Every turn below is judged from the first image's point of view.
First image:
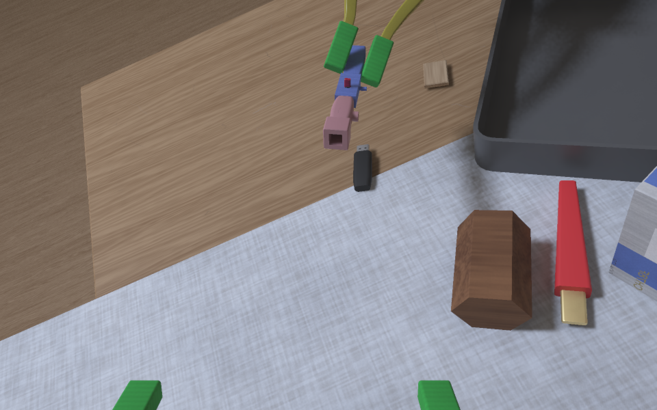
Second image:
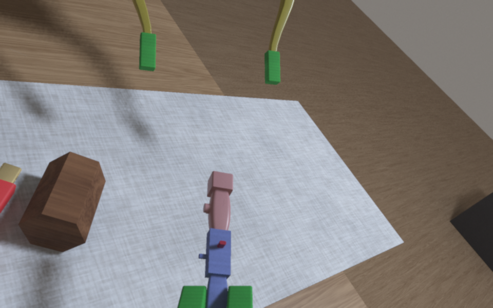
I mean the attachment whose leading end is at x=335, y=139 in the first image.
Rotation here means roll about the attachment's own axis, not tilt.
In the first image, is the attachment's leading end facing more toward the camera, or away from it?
toward
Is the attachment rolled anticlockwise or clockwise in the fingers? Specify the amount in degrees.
19° anticlockwise
